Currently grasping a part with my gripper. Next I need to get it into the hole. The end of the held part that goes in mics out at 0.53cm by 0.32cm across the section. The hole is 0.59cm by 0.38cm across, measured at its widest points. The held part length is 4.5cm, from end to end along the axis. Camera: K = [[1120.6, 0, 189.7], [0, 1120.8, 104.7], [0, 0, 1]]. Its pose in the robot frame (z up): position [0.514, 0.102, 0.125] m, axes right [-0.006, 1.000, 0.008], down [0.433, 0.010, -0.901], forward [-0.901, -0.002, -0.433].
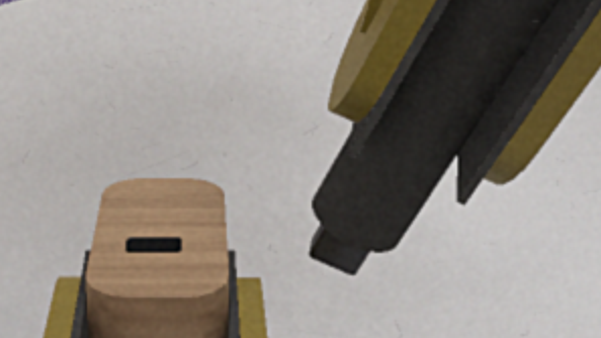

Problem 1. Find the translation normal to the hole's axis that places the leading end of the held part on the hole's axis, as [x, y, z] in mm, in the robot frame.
[-5.7, -18.6, -0.8]
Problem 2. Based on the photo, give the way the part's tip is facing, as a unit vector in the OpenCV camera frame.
[-0.34, 0.74, 0.58]
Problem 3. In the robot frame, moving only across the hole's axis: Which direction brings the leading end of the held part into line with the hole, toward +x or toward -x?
-x
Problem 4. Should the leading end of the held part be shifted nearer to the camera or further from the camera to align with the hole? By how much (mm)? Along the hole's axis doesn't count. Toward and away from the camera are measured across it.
further, 5 mm
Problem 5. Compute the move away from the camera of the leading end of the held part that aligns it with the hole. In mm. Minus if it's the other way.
+5
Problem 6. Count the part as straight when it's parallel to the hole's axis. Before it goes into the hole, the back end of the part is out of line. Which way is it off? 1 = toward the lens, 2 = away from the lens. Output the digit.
1
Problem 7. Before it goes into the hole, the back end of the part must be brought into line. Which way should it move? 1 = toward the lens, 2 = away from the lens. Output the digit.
2
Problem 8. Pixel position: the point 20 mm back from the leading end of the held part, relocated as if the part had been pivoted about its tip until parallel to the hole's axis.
(341, 71)
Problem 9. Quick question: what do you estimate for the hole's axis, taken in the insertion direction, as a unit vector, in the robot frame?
[0.11, 0.01, -0.99]
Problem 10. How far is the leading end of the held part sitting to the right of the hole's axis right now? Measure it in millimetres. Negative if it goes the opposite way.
+19
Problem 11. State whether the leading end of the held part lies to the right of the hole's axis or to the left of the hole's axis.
right
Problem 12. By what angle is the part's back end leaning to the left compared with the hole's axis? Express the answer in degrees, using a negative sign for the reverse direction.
-21
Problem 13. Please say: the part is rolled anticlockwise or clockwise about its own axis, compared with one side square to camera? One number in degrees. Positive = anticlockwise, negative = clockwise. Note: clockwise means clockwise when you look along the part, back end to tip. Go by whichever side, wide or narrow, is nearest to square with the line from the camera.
+14
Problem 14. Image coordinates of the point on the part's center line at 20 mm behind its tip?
(421, 112)
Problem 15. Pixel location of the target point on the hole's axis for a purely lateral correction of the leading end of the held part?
(153, 232)
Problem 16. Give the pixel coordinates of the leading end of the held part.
(332, 257)
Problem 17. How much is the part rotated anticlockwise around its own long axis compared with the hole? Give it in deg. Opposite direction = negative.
-10
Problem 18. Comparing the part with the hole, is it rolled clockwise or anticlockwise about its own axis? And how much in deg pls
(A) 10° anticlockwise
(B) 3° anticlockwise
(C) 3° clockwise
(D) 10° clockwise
D
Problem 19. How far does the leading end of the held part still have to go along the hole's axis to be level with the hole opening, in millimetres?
1 mm
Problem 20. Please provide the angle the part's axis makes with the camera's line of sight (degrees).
51°
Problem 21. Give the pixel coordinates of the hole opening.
(153, 244)
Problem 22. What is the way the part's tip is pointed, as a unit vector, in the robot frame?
[-0.19, -0.33, -0.92]
